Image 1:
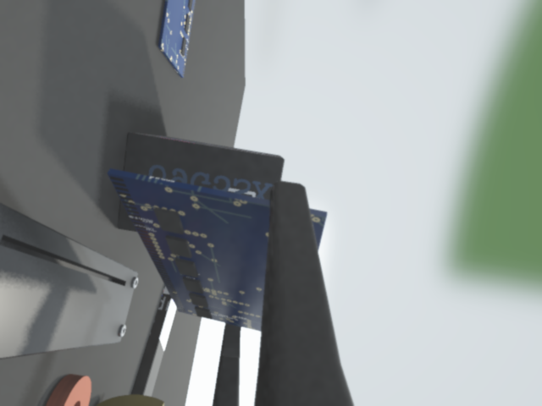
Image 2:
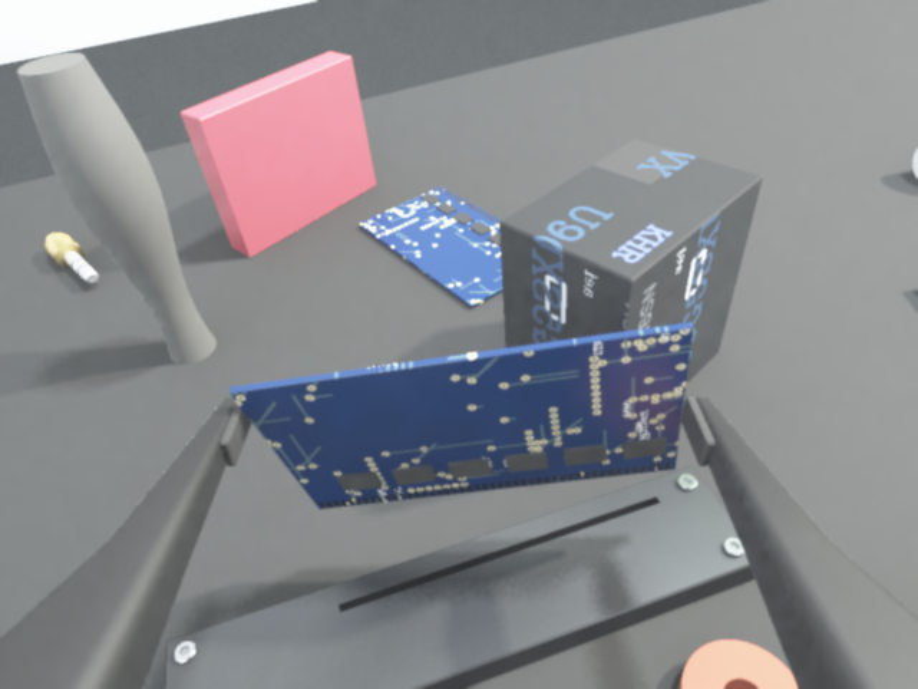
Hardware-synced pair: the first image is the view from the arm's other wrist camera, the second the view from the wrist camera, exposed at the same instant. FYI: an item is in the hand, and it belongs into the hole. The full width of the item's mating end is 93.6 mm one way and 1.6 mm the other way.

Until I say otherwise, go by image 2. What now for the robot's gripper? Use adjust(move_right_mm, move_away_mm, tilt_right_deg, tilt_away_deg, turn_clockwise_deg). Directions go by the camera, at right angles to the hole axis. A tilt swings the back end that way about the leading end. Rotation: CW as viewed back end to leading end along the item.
adjust(2.6, -5.9, 6, 7, -17)
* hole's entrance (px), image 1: [85, 269]
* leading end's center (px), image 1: [153, 260]
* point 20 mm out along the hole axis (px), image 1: [144, 278]
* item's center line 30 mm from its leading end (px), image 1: [237, 279]
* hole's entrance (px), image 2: [506, 551]
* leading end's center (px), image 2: [490, 487]
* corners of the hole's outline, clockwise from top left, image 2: [344, 602], [651, 498], [655, 504], [346, 610]
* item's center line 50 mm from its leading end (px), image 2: [453, 370]
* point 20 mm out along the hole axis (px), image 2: [503, 510]
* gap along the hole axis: 21.9 mm
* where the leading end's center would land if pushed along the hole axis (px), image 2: [495, 533]
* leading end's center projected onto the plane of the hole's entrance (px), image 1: [89, 250]
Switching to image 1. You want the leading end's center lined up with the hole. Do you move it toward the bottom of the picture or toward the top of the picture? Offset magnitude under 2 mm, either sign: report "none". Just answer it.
down
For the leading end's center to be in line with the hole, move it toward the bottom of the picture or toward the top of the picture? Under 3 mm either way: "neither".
down
